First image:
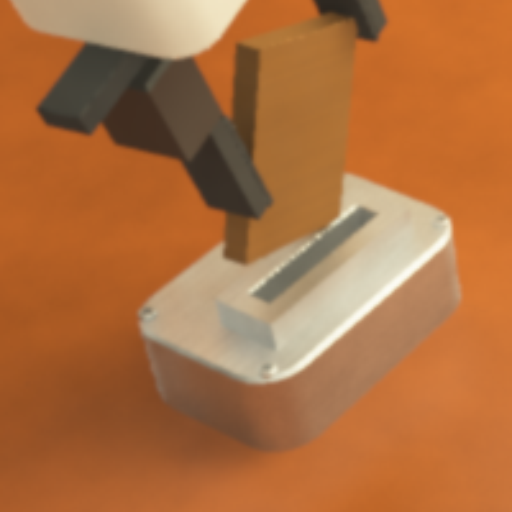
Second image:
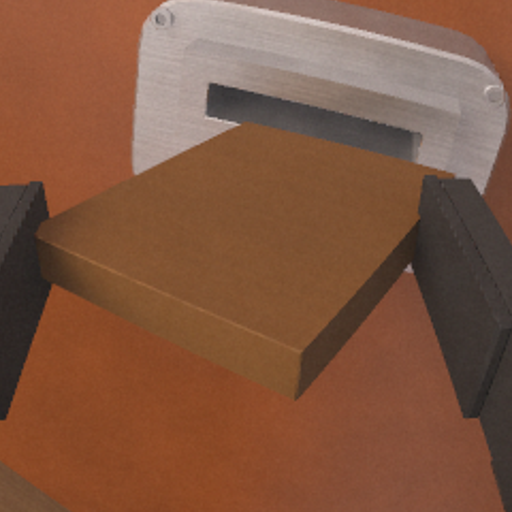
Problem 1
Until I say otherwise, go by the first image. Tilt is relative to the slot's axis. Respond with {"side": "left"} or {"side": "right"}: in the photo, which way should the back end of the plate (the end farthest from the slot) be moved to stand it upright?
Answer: {"side": "left"}

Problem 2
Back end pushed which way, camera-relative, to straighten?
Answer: Toward the camera.

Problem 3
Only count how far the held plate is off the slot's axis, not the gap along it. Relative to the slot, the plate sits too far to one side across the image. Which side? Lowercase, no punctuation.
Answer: left

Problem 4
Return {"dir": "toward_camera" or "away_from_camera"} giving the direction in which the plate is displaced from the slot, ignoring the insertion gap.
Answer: {"dir": "toward_camera"}

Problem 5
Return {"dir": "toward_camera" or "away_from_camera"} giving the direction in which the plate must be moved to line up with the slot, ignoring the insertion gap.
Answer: {"dir": "away_from_camera"}

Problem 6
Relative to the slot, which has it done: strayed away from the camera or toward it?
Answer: toward

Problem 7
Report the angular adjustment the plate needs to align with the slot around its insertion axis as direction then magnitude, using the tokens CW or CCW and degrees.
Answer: CW 9

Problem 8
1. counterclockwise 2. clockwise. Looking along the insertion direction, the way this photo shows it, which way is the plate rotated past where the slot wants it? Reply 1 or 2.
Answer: 1
